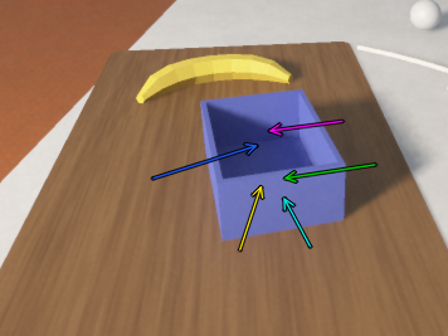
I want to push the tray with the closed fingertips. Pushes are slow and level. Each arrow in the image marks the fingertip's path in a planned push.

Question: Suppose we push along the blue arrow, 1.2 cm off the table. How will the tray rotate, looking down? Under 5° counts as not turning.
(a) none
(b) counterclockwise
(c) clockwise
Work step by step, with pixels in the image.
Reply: The push goes from (153, 178) to (256, 146).
In the image, it goes mostly right.
The center of mass is at (267, 162). Projected to the push's height, it's at (267, 169).
The push's line passes above the center of mass.
Pushing right, above the center of mass, turns it clockwise.
Answer: c
